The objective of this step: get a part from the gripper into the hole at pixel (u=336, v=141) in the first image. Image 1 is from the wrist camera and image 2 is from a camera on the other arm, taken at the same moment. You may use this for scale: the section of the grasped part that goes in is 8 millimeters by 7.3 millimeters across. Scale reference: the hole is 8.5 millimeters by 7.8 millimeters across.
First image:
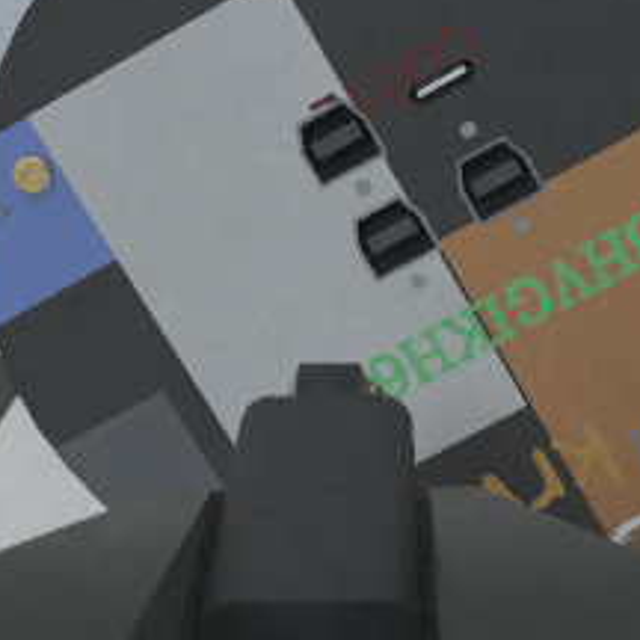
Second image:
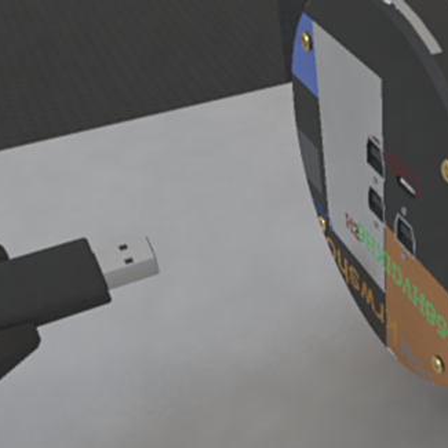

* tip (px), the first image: (330, 399)
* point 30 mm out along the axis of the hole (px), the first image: (330, 194)
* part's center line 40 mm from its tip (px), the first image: (316, 590)
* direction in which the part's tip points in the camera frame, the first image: [0.00, -0.26, 0.97]
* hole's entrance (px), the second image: (374, 156)
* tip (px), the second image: (152, 252)
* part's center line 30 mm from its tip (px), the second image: (14, 296)
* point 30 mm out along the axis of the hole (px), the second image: (259, 191)
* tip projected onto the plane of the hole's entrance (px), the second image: (364, 186)
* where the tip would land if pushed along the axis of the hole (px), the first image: (341, 250)

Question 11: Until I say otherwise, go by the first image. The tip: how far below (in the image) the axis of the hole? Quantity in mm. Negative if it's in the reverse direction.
+14.0

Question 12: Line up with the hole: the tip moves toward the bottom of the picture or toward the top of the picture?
up

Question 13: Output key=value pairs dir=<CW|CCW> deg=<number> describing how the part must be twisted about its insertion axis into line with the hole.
dir=CCW deg=29

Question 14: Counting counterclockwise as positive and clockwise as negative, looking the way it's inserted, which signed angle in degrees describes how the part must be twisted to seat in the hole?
29°
